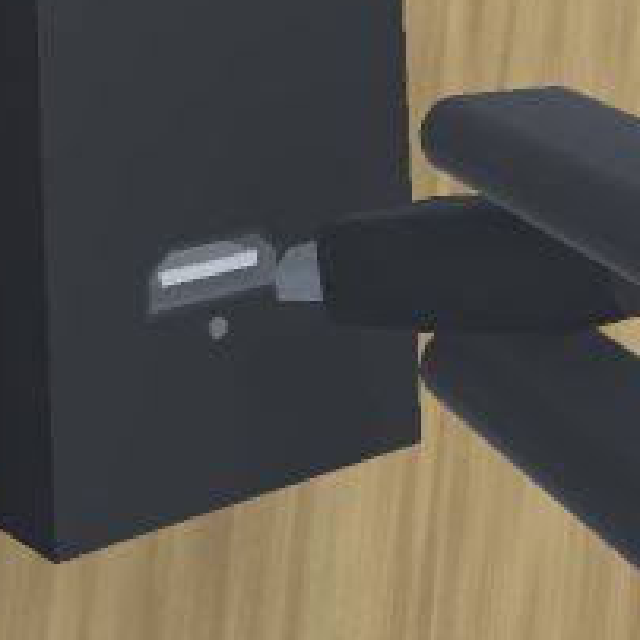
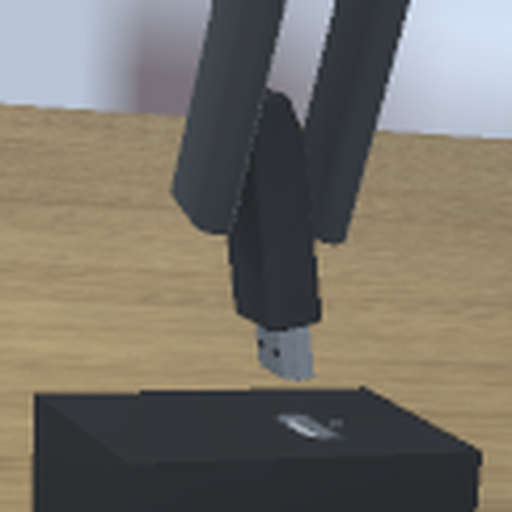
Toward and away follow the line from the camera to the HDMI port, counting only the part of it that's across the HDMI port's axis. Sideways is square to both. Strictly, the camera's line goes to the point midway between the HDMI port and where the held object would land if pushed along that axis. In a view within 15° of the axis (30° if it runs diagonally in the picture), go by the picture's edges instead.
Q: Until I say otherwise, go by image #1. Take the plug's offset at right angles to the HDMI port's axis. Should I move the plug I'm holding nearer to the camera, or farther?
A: I should move it nearer.
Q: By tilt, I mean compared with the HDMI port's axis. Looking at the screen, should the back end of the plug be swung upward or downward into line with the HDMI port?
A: downward
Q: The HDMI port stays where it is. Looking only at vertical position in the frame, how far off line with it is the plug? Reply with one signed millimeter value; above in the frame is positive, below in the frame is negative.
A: +3.9 mm
